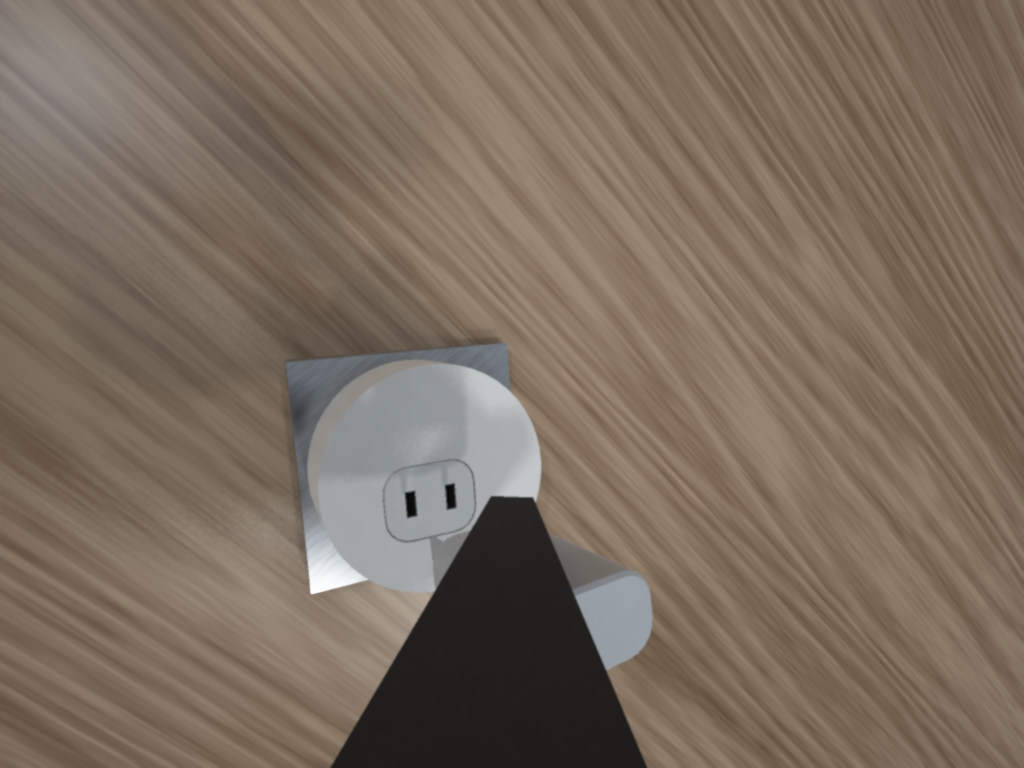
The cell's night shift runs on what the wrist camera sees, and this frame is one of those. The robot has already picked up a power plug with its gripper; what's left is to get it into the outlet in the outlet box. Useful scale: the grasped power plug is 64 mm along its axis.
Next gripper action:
Swing the power plug's back end 5 deg to the left and 4 deg toward the bottom of the picture, pivoting on its tip. Move the power plug 0.0059 m toward the top of the picture. Then guide it straight in.
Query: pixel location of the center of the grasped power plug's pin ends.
(454, 541)
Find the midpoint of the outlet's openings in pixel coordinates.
(431, 500)
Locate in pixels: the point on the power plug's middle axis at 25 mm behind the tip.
(497, 568)
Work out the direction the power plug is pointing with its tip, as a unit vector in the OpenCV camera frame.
[-0.49, -0.02, 0.87]
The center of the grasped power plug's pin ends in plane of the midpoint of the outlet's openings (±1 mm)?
No
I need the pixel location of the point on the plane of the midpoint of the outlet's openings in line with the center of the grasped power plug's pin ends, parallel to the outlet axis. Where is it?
(431, 519)
